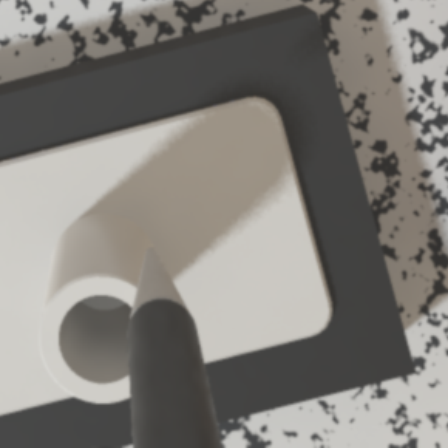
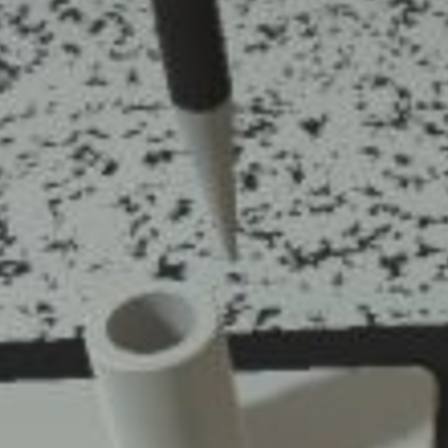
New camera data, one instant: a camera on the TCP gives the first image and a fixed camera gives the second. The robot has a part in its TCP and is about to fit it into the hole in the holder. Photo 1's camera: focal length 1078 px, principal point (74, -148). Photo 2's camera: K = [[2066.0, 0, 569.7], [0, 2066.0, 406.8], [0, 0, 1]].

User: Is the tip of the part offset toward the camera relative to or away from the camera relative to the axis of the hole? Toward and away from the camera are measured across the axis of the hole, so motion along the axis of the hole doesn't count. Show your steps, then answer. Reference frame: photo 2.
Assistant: Photo 2: leading end at (231, 259), hole at (152, 322)
Photo 1: leading end at (151, 252), hole at (102, 339)
Let g be the gap along the axis, d the offset away from photo 2's camera, and s the offset to the right in photo 2
s ≈ 13.9 mm
In photo 2 it looks 6.9 mm out along the axis: 0.76 g + 0.65 d - 0.02 s = 6.9
In photo 1 it looks -12.9 mm out along the axis: 0.38 g - 0.79 d - 0.48 s = -12.9
Solving: g = 1.9 mm, d = 8.8 mm
Final answer: away

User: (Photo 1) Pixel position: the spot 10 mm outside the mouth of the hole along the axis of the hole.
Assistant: (101, 366)

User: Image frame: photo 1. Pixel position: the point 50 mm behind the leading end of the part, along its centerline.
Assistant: (171, 400)

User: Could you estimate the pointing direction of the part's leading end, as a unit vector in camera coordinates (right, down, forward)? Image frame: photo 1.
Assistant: [0.03, 0.04, 1.00]

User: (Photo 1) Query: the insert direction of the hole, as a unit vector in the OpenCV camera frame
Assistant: [0.04, 0.04, 1.00]

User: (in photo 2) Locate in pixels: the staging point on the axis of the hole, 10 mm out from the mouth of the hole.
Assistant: (140, 272)

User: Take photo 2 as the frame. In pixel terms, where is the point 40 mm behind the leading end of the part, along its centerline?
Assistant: (192, 45)

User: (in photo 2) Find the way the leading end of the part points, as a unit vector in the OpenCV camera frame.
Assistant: [0.02, 0.71, 0.70]

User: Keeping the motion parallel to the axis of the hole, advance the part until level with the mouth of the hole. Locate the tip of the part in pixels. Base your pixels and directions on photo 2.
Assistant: (233, 268)

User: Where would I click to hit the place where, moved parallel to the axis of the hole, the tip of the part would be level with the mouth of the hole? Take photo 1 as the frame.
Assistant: (150, 249)

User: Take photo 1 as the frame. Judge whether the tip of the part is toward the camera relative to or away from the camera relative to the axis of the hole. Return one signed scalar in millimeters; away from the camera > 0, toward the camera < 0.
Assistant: -14.3

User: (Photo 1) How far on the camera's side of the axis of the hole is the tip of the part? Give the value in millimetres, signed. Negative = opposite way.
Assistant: 14.3

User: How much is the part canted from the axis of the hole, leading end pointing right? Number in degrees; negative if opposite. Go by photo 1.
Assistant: -1
